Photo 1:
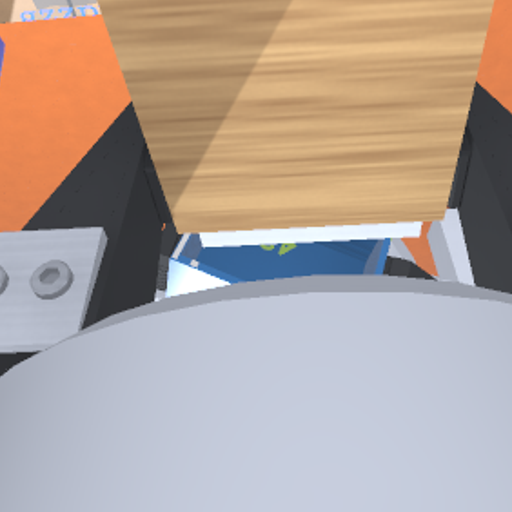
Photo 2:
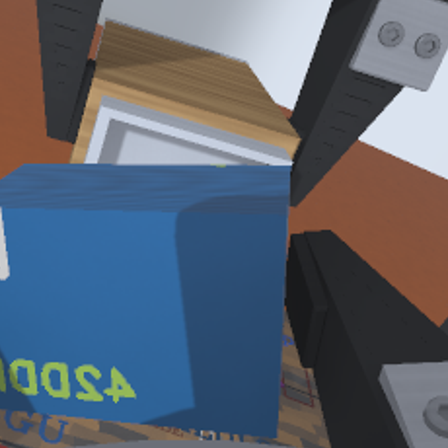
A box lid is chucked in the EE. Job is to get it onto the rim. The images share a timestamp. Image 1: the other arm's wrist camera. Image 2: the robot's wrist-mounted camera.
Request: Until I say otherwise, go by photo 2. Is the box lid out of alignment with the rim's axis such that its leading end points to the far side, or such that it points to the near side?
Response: Far side
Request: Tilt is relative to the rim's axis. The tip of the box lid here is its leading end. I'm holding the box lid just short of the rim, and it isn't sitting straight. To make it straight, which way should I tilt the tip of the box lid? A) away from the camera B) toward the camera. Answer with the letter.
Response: B
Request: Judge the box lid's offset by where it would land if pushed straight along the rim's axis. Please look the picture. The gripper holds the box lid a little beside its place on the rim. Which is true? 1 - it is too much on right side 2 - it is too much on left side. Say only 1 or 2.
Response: 2
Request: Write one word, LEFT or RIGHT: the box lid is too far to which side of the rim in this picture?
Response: LEFT
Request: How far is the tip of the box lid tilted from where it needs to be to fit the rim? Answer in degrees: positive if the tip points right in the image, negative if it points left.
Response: +13°
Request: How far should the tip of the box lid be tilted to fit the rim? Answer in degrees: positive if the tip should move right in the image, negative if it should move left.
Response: -13°
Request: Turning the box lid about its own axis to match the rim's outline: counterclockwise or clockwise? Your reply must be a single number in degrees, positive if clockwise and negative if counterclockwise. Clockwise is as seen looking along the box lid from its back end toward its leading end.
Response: +20
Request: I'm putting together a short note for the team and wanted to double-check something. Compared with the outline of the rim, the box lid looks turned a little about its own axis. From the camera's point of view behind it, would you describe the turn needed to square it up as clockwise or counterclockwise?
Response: Clockwise
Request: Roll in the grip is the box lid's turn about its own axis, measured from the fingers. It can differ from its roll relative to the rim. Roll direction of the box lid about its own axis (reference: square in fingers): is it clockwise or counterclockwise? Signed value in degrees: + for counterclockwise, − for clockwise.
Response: 0
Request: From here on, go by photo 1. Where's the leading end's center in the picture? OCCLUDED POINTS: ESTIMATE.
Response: [291, 235]
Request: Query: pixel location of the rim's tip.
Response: [307, 178]
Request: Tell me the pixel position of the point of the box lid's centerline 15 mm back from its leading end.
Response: [280, 267]
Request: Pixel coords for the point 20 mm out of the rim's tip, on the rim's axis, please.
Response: [310, 231]
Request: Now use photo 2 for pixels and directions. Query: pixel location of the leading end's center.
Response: [154, 259]
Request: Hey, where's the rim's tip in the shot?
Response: [175, 200]
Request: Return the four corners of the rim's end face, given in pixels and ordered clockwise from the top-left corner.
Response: [100, 105], [293, 162], [240, 283], [64, 236]
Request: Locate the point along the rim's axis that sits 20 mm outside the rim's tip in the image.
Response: [181, 241]
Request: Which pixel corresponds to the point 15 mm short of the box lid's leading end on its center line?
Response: [136, 293]
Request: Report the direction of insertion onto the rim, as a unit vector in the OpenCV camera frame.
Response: [0.02, -0.48, 0.88]
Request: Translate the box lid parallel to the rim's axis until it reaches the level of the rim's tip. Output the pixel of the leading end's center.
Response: [151, 204]
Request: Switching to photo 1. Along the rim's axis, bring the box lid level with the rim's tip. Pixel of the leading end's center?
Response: [284, 171]
